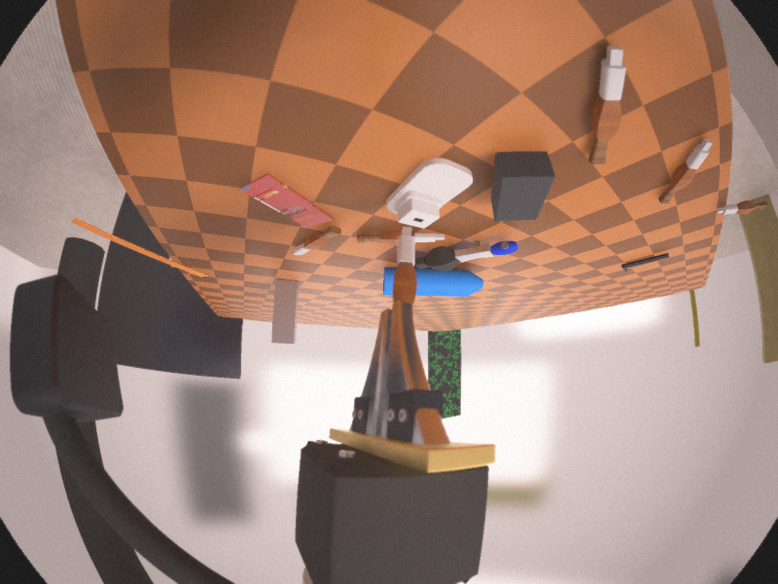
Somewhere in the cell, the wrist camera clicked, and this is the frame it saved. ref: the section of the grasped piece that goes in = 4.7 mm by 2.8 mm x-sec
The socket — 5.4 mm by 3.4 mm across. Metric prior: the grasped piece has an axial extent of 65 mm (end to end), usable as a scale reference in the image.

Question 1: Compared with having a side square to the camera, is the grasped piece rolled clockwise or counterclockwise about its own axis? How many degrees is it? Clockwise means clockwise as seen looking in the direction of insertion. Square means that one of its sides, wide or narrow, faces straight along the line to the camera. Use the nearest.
Can't tell exactly from this view: somewhere between 34° clockwise and 18° counterclockwise. I'd look again from closer, or from another side.

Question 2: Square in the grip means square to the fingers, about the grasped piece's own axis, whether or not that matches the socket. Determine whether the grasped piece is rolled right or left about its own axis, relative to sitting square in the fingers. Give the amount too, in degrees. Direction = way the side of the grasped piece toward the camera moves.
Hard to tell from this view: probably between 51° left and 1° right. I'd look again from closer, or from another side.

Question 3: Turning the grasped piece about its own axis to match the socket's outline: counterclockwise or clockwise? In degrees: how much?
Can't tell exactly from this view: somewhere between 56° clockwise and 4° clockwise. A closer look or another angle would help.

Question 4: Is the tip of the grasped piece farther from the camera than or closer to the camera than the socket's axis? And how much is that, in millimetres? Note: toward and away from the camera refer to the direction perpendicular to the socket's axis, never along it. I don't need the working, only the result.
closer, 5.5 mm

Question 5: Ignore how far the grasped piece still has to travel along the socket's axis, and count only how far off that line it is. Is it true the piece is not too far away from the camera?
Yes

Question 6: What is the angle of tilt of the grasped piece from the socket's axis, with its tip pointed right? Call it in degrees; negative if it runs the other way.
2

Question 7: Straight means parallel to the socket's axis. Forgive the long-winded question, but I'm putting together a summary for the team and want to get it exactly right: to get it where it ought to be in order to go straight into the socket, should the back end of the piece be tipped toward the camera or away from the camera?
Away

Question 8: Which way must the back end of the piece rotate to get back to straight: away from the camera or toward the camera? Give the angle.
Away from the camera, 15°

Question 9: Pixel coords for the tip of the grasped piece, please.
(406, 228)

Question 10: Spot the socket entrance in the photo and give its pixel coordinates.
(418, 220)

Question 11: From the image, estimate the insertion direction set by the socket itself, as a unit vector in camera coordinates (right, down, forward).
[0.01, -0.98, 0.21]

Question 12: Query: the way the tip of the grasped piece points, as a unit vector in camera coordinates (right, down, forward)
[0.07, -0.89, 0.45]

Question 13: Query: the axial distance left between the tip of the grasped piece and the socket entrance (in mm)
7.7 mm

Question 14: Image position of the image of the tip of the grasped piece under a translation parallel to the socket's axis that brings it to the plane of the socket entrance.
(406, 215)

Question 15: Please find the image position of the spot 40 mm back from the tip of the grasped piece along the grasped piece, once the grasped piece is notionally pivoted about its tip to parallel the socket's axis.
(407, 303)

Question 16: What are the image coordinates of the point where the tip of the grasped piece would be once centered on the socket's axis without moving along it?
(418, 232)
